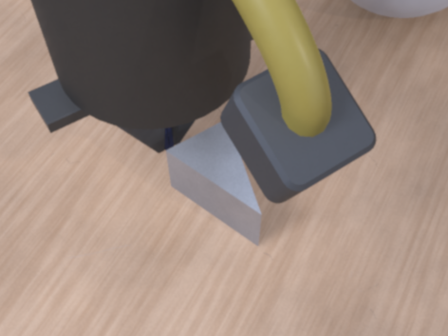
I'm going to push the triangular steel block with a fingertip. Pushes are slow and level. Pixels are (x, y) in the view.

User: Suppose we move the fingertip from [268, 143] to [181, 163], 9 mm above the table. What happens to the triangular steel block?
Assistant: It slides, and turns counterclockwise by about 70° (seen from above).
